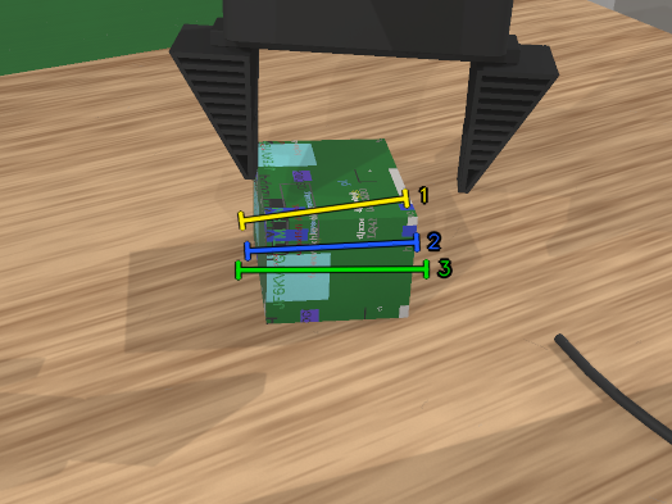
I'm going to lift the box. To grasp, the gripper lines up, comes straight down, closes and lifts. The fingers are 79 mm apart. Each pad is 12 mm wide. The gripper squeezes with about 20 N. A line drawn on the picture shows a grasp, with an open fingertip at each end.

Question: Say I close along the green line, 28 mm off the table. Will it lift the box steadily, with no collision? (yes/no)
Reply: yes
